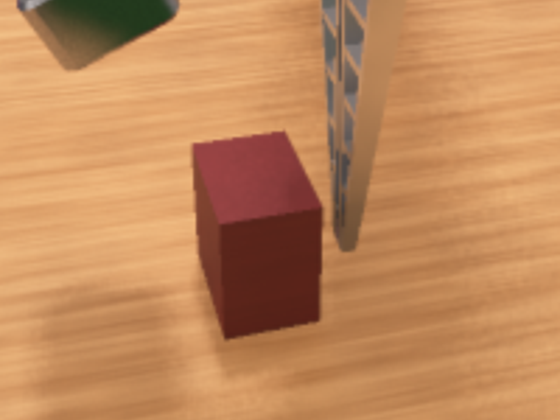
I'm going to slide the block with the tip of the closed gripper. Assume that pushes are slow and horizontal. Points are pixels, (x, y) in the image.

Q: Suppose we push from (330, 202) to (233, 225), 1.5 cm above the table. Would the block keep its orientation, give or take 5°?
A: No.
